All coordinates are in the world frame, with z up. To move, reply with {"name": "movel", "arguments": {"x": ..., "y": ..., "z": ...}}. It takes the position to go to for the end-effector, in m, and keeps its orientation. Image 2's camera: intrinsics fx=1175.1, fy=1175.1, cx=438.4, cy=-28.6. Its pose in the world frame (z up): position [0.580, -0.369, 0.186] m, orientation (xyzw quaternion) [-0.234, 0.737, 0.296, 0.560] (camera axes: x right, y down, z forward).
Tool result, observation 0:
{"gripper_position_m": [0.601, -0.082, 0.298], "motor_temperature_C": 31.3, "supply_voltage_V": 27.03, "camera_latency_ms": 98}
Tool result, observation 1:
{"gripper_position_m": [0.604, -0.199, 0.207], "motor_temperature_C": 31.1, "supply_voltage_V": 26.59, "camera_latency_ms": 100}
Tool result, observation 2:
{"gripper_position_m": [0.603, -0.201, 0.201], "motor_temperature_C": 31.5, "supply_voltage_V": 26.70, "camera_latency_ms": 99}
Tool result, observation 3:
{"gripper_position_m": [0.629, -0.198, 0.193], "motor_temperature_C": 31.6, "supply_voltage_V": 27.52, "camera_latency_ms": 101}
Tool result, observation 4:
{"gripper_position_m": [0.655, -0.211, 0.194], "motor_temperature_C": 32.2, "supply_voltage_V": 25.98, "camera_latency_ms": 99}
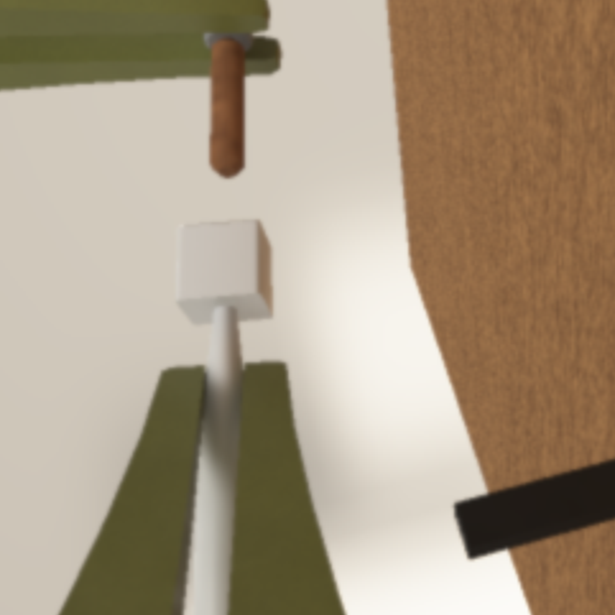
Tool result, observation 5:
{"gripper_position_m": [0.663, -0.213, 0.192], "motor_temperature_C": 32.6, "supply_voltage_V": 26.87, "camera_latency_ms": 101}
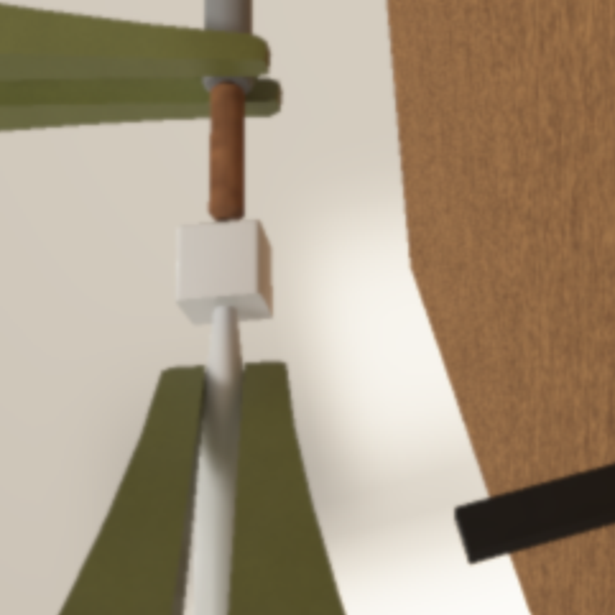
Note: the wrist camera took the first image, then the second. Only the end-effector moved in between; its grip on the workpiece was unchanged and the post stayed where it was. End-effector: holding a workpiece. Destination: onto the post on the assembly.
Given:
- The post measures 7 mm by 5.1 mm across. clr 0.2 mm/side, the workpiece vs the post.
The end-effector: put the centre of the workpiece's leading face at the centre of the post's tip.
{"name": "movel", "arguments": {"x": 0.665, "y": -0.213, "z": 0.192}}
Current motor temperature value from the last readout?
32.6 C
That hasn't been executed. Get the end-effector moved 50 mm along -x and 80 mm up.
{"name": "movel", "arguments": {"x": 0.613, "y": -0.213, "z": 0.272}}
